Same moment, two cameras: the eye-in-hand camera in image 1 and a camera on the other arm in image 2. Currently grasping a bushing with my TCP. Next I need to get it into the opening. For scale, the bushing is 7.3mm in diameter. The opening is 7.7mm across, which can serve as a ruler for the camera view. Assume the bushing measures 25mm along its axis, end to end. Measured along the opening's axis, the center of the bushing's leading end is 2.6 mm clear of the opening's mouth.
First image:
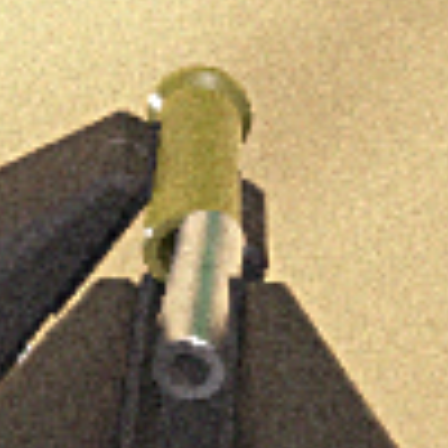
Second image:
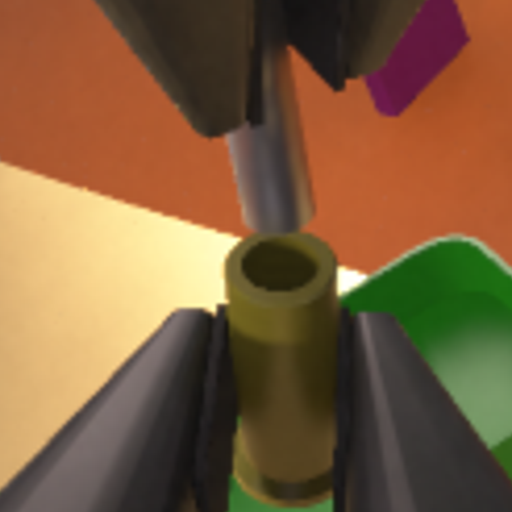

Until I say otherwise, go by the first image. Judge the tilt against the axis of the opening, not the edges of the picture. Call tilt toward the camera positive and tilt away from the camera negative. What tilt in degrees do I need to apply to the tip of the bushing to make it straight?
+6°
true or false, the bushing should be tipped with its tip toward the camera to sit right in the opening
true
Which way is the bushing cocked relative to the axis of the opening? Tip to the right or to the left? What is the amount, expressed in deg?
4 degrees right
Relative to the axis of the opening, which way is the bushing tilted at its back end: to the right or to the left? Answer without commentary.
left
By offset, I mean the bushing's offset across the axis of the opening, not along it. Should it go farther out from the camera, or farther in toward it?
Farther out from the camera, 4.1 mm.
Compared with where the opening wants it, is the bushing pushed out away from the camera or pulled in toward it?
Pulled in
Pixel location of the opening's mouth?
(190, 253)
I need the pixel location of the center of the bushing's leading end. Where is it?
(210, 238)
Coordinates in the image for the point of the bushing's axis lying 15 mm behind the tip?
(198, 312)
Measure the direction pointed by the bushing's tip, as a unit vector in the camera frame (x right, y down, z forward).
[0.03, -0.29, 0.96]
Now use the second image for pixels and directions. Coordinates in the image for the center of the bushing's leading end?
(279, 212)
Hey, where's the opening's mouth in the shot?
(280, 264)
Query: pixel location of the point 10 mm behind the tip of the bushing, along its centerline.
(264, 129)
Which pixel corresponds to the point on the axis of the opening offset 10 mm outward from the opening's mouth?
(275, 186)
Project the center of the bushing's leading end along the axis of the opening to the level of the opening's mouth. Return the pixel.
(281, 231)
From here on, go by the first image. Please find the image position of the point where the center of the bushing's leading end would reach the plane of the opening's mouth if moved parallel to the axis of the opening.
(211, 225)
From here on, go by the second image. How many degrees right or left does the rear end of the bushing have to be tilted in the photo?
6° right.
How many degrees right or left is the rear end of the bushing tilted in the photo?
6° left.
